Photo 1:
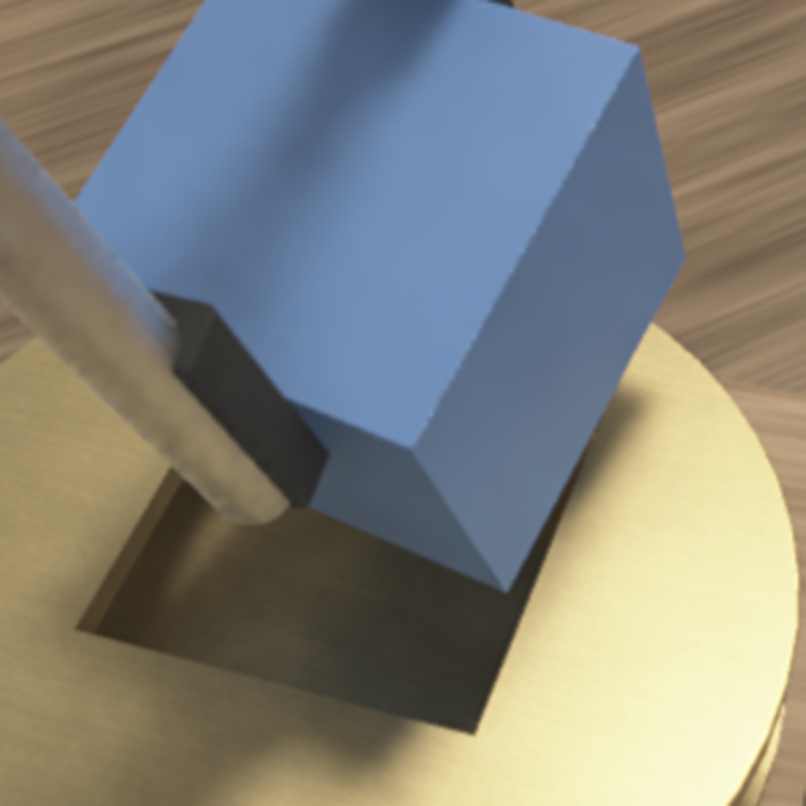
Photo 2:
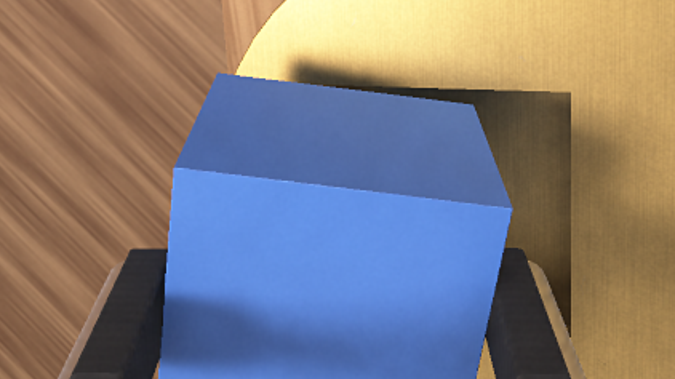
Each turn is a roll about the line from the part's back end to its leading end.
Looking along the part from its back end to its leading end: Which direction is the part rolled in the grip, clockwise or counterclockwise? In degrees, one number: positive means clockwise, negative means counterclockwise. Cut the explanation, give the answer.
8
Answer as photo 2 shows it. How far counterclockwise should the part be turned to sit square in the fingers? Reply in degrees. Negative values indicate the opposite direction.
8
